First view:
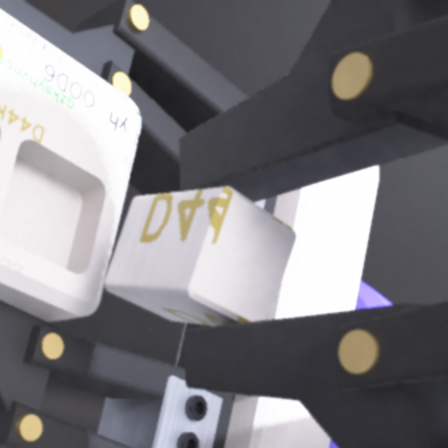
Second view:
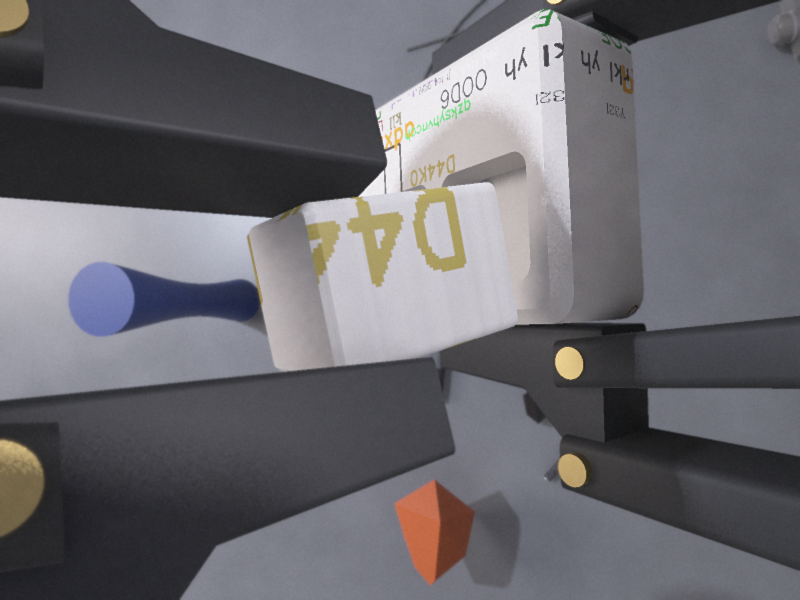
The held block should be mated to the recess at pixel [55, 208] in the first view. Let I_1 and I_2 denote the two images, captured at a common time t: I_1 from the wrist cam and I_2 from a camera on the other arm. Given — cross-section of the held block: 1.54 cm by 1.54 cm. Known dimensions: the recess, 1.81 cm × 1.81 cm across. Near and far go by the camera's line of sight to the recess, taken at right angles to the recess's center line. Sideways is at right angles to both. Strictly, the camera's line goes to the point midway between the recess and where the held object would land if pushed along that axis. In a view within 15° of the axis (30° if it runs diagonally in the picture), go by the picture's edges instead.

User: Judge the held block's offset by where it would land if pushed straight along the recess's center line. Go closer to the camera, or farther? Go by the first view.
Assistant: Closer.

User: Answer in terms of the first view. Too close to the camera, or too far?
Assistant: Too far.

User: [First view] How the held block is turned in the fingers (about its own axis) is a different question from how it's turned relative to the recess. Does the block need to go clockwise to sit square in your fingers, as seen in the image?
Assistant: No

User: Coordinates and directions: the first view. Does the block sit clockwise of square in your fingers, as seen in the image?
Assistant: Yes

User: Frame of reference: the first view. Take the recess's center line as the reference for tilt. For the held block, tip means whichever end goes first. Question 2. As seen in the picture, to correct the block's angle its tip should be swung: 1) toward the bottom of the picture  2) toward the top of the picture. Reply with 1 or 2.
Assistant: 1

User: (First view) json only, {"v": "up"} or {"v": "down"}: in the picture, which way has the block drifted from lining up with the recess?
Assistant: {"v": "down"}

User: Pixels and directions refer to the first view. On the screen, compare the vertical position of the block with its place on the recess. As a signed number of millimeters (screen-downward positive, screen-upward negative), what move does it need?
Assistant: -13 mm

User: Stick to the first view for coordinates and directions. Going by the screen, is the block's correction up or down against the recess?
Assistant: The correction is up on the screen.

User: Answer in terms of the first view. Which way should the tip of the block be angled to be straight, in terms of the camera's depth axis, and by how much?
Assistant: Toward the camera, 7°

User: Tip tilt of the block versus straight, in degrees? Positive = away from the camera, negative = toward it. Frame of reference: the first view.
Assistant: +7°

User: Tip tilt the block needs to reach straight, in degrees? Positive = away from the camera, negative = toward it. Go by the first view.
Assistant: -7°
